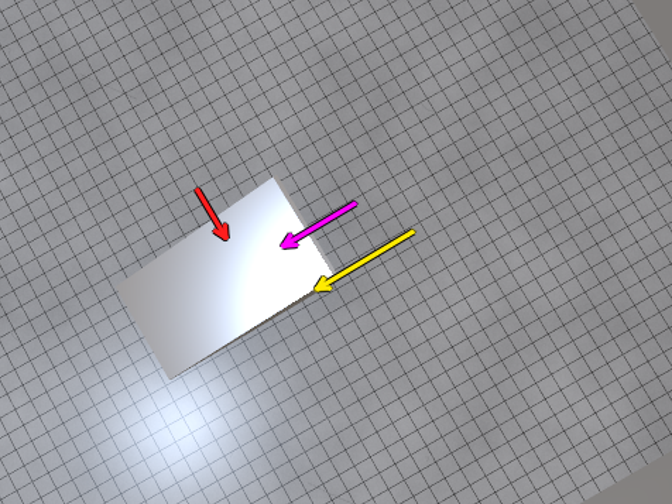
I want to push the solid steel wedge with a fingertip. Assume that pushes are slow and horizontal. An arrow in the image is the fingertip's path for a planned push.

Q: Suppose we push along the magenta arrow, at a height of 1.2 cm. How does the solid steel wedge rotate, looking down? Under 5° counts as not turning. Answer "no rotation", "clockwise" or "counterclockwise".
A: no rotation
